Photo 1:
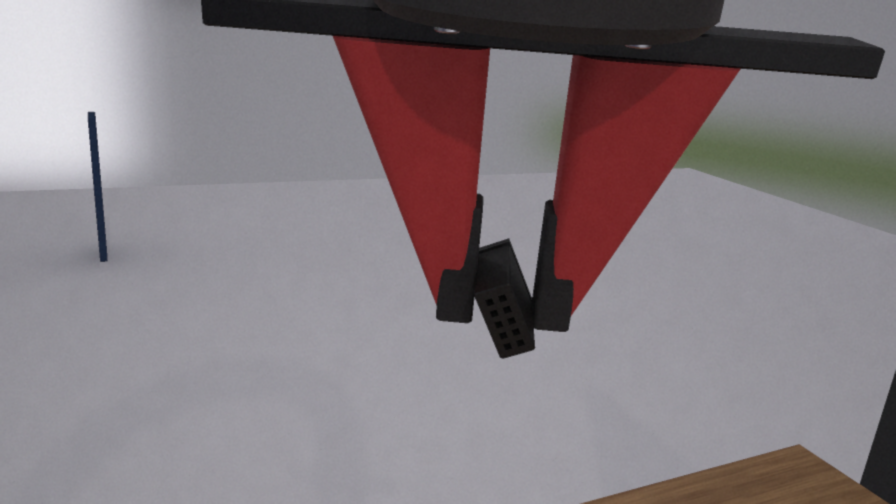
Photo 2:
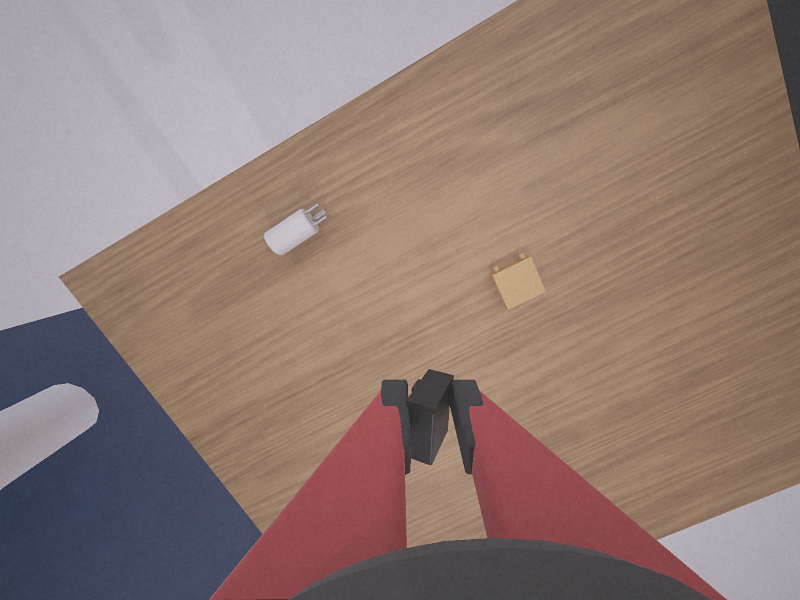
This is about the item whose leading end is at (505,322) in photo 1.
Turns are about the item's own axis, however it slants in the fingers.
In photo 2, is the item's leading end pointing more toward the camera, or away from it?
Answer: Away
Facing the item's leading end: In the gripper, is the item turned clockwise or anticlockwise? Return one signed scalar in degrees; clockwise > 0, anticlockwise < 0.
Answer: -25
